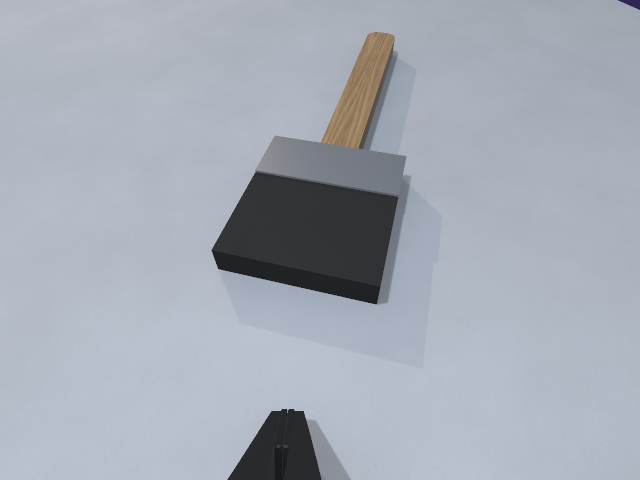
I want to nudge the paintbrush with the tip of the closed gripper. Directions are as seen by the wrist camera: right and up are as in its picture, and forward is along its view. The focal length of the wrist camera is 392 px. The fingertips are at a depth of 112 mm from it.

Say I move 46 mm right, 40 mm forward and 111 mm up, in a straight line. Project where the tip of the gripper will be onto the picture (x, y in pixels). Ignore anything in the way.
(416, 92)

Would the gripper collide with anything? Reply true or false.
false
